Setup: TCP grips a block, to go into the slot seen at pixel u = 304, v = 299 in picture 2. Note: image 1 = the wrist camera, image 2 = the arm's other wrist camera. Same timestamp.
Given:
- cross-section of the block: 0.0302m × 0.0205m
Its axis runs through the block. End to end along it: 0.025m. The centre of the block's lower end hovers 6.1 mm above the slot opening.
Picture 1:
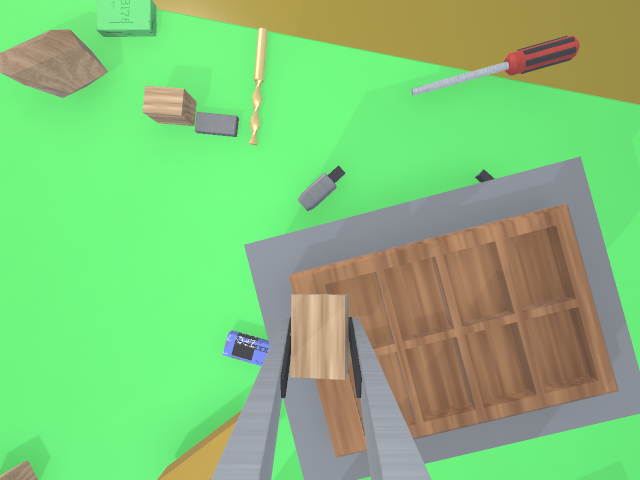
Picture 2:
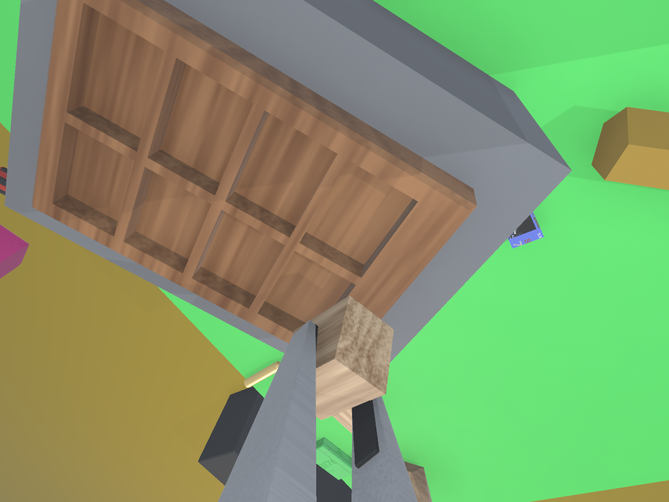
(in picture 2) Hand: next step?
Tilt the block's tail end 9° nearer to the camera, pivoting on its leading end. Roll it 15° anticlockwise, as seen from its tail end. Move the block 16 mm to the left and 2 mm nearer to the camera. Then guide it straight in.
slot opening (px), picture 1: (359, 313)
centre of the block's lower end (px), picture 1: (326, 328)
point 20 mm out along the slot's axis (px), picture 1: (363, 323)
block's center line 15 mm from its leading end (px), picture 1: (321, 333)
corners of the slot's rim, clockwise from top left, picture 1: (325, 284), (376, 271), (394, 343), (343, 356)
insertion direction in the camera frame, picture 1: [0.04, 0.01, 1.00]
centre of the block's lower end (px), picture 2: (342, 329)
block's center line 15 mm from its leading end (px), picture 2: (333, 366)
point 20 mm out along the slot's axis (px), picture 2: (289, 338)
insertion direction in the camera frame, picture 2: [0.19, -0.52, 0.84]
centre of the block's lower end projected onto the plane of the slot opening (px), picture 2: (345, 318)
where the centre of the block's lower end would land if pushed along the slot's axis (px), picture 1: (326, 325)

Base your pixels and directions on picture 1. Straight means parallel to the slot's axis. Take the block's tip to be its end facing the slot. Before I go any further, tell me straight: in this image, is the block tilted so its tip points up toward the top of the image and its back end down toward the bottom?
No

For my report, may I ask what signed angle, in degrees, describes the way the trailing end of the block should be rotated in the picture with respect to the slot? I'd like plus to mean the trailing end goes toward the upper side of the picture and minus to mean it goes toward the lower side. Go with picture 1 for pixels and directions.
-7°
